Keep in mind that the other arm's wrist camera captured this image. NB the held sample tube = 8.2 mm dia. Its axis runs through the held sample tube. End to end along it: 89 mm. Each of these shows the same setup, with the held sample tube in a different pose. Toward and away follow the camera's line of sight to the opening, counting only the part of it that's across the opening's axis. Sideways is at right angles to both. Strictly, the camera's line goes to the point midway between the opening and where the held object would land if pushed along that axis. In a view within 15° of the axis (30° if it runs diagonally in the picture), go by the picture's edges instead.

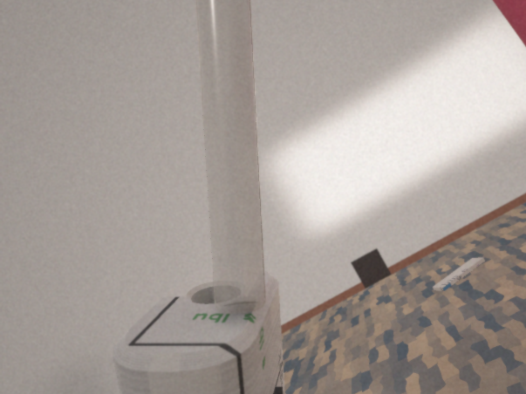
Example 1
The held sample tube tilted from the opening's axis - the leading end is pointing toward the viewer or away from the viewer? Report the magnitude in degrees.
toward, 11°
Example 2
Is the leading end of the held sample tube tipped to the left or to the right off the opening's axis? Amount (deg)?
left, 2°
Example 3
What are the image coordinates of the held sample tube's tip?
x=241, y=307
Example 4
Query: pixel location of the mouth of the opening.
x=216, y=291

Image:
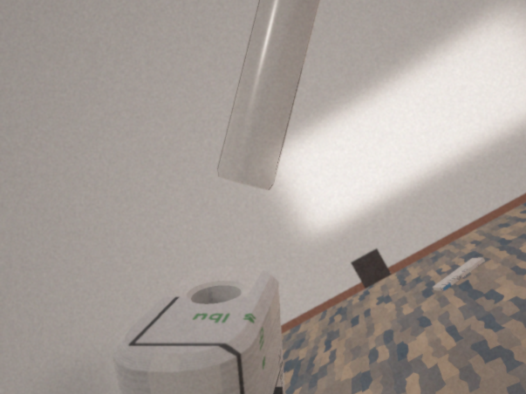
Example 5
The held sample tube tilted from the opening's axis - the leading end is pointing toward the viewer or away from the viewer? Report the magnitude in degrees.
toward, 10°
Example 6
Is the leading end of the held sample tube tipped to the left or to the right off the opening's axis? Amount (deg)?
left, 18°
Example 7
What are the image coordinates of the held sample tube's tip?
x=244, y=183
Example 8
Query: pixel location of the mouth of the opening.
x=216, y=291

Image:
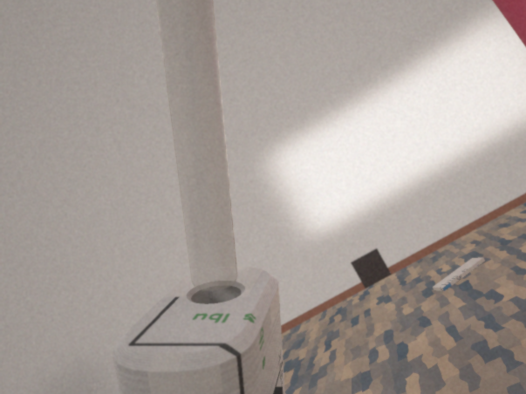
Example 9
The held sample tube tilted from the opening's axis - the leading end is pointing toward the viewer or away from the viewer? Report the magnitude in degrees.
0°
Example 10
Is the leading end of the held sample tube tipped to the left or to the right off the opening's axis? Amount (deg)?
0°
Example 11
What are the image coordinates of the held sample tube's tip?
x=215, y=282
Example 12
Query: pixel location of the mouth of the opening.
x=216, y=291

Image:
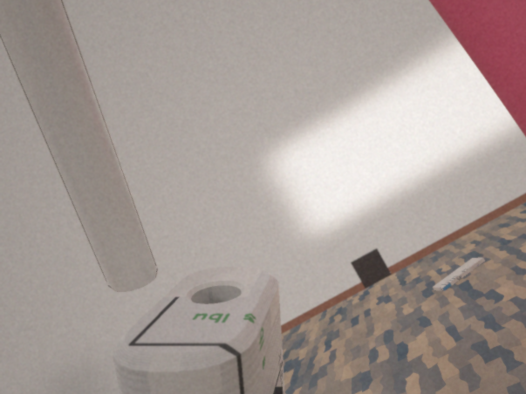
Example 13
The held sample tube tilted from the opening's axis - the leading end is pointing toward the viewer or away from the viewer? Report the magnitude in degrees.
away, 7°
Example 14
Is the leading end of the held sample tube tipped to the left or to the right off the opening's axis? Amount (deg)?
right, 9°
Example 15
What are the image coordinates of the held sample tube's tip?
x=134, y=280
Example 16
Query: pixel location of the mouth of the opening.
x=216, y=291
